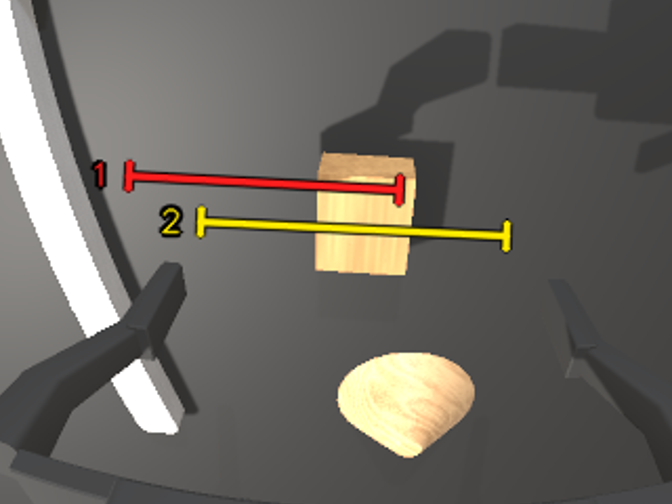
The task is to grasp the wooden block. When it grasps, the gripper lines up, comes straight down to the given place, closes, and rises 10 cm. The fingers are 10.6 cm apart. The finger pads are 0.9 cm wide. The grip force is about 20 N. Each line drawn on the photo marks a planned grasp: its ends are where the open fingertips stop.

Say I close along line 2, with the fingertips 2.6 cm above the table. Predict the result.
The fingers miss it, and close on air.
